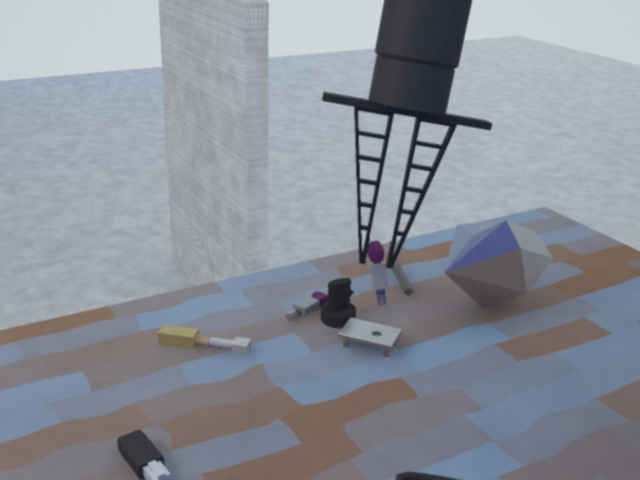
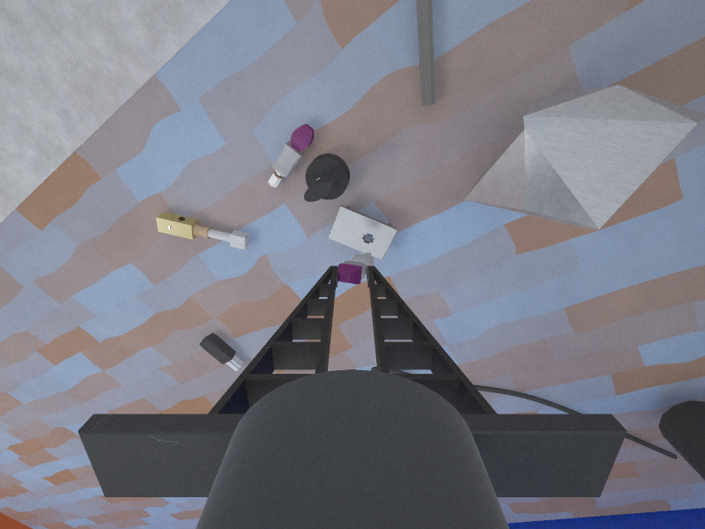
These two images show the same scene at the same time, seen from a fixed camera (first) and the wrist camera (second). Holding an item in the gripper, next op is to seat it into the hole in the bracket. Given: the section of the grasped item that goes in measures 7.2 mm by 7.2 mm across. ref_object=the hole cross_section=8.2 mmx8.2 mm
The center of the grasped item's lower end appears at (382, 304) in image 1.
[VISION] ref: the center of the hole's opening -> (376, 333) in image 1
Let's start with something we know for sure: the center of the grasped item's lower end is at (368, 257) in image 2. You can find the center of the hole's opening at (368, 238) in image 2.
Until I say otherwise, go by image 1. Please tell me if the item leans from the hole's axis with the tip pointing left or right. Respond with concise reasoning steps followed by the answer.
Tip at (382, 304)
50 mm back along its center line: (374, 243)
If it were straight, that would be at (386, 248)
The difference has a component of 11.7 px left
At about 1.28 px/mm, that's 11.7 / 1.28 = 9.1 mm
Its rear end leans asin(9.1 / 50) = 10° that way, so its tip points right
=> Right
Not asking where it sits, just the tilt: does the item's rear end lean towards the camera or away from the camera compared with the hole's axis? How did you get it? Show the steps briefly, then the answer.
If it were straight, the item would be seen about 61° from end-on
It's seen about 78° from end-on
Its rear end leans 78 - 61 = 17° away from the camera, so its tip points towards the camera
=> Away
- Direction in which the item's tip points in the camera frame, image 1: [0.13, 0.99, 0.12]
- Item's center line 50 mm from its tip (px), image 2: (345, 277)
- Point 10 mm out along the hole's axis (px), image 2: (366, 245)
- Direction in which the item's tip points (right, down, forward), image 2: [0.29, -0.23, 0.93]
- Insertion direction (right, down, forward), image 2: [0.14, -0.53, 0.84]
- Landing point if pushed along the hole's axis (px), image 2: (371, 239)
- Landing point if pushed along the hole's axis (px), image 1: (380, 333)
